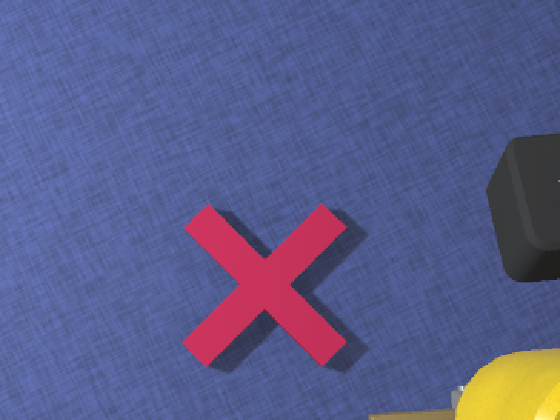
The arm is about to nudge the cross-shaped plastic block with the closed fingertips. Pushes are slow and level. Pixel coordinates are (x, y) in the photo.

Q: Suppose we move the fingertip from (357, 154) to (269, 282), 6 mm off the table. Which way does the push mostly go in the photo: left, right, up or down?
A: down

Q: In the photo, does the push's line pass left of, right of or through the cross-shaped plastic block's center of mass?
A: Through it

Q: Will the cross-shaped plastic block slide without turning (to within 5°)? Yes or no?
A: Yes
